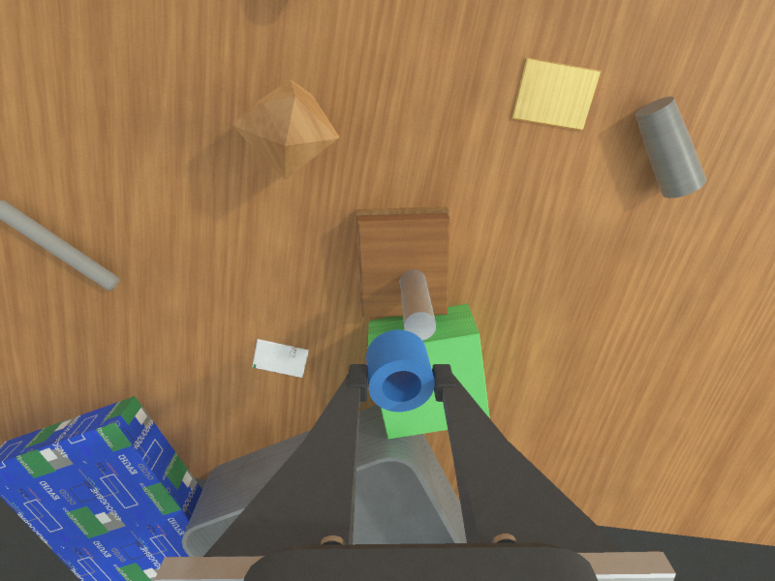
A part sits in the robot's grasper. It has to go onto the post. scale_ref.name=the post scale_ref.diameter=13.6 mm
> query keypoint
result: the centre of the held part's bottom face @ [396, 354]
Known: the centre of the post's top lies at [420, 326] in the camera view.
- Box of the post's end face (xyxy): [404, 312, 436, 340]
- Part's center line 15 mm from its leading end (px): [400, 378]
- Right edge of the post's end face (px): [436, 324]
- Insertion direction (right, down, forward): [-0.02, -0.41, 0.91]
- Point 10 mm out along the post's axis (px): [422, 338]
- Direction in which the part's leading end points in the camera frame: [-0.08, -0.48, 0.88]
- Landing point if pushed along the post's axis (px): [395, 333]
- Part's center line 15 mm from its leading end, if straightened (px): [397, 376]

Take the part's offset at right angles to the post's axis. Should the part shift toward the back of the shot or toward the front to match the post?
Toward the front

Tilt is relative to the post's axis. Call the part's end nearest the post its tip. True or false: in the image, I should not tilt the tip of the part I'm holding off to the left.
True

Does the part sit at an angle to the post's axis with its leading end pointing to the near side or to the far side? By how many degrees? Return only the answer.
Near side, 5.0°

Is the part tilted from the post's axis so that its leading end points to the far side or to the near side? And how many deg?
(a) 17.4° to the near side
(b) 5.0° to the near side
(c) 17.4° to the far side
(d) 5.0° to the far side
b
